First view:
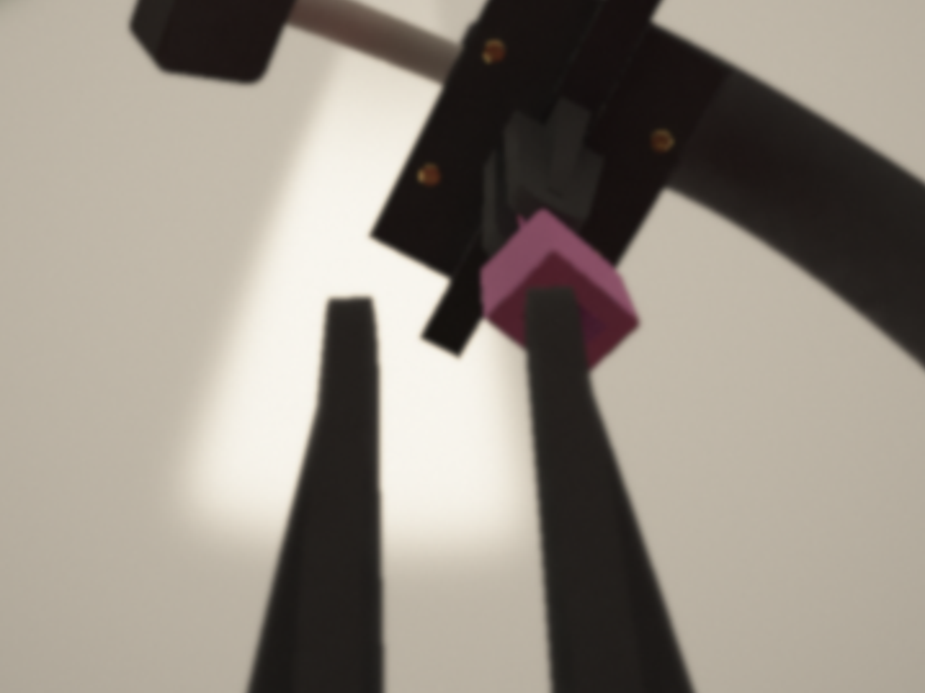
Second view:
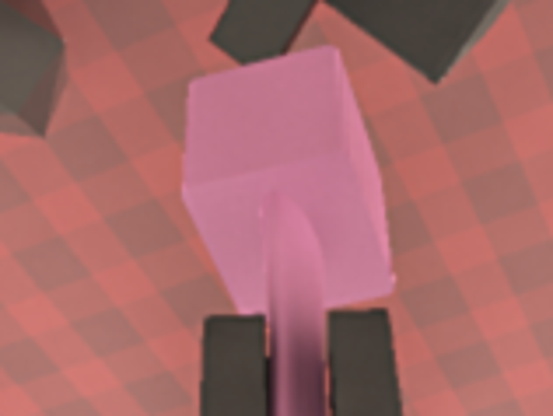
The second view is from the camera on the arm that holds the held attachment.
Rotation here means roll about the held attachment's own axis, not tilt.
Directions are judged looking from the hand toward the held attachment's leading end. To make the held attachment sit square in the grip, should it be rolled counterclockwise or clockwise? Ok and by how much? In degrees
clockwise, 15°
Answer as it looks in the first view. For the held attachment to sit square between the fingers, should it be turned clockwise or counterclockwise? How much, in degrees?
counterclockwise, 15°
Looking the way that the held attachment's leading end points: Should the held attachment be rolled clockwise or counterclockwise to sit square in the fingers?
clockwise
